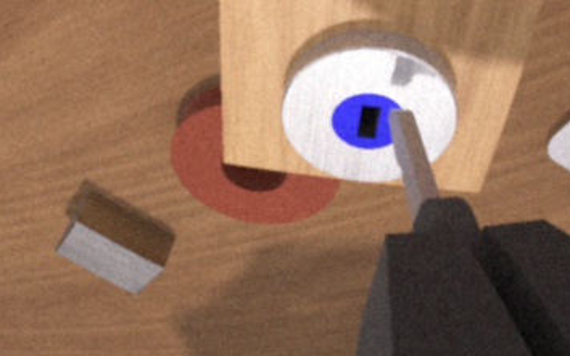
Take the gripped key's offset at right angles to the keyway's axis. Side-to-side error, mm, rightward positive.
4.3 mm
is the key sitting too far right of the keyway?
yes
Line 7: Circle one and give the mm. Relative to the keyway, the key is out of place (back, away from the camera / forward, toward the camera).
Forward, toward the camera, 6.2 mm
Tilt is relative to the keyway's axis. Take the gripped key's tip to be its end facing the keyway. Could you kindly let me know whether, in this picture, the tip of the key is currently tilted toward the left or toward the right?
The tip is tilted toward the left.
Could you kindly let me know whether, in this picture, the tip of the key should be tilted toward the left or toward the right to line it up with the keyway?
The tip should be tilted toward the right.
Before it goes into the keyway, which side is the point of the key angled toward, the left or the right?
It's angled toward the left.
